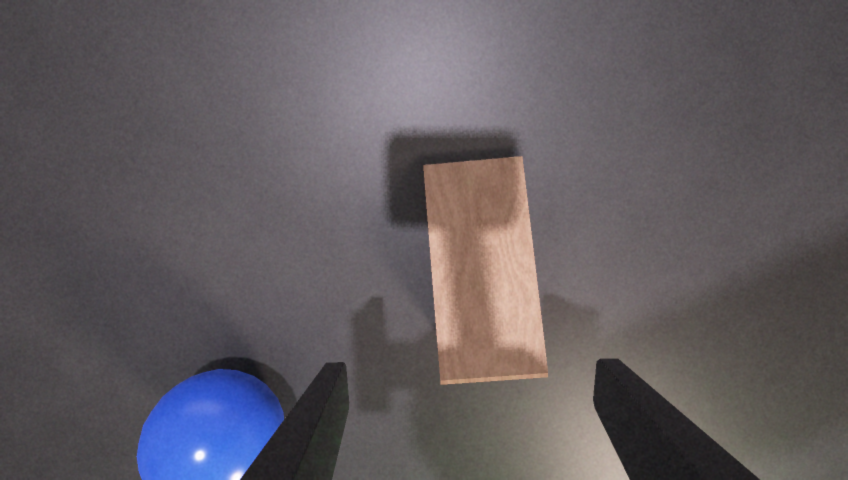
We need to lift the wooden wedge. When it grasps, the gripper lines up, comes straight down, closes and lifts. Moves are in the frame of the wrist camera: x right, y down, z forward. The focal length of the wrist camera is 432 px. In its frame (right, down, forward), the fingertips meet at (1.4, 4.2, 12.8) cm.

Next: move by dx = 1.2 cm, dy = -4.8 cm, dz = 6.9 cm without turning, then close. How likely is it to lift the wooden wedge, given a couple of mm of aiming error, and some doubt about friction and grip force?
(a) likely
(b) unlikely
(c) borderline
a

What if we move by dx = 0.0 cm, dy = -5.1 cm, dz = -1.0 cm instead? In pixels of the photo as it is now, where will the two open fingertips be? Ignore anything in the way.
(341, 209) and (608, 203)

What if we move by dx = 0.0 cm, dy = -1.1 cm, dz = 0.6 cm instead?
(351, 343) and (586, 340)
